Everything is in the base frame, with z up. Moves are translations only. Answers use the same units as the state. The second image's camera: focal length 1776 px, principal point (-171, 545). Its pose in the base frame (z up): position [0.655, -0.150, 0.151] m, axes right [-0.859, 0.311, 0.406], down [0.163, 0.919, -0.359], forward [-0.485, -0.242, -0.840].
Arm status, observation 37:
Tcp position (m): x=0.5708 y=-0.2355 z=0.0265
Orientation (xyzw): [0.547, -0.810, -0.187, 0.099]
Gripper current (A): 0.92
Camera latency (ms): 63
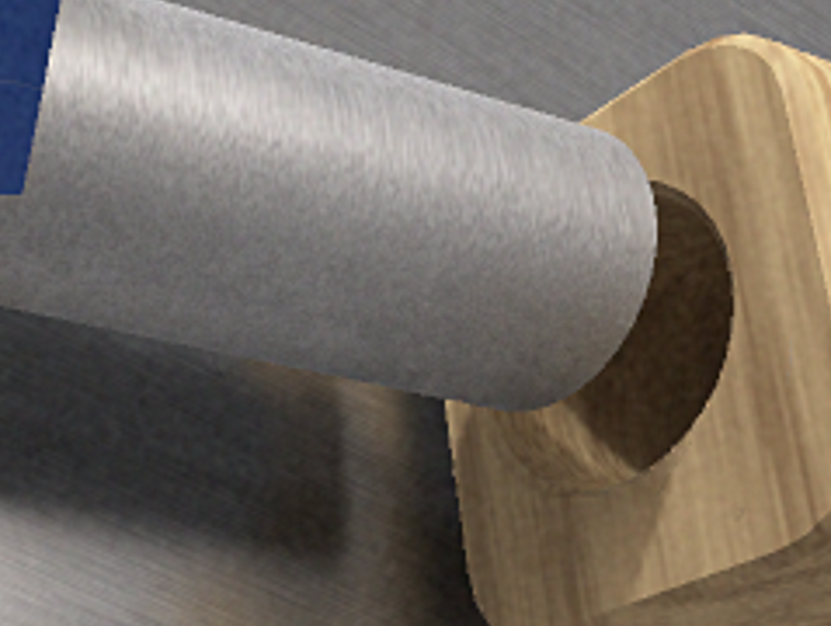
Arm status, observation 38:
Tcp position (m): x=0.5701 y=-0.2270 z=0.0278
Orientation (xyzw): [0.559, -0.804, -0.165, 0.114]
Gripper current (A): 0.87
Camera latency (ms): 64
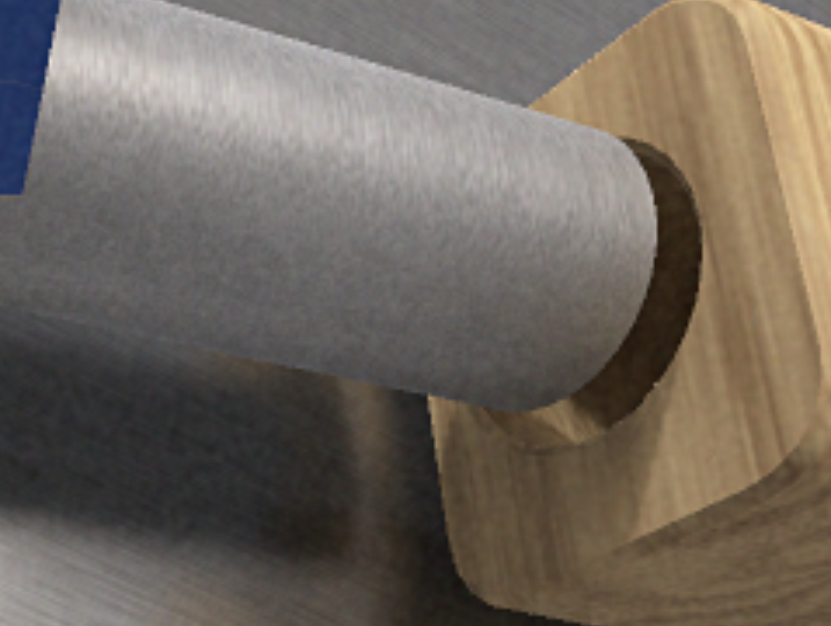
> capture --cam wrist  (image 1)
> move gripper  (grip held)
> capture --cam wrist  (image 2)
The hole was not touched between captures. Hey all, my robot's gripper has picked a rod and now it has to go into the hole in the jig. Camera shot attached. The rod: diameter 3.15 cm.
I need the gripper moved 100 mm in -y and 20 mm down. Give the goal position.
x=0.5701 y=-0.3270 z=0.0078

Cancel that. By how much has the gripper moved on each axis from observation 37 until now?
x=-0.0007 y=0.0085 z=0.0013
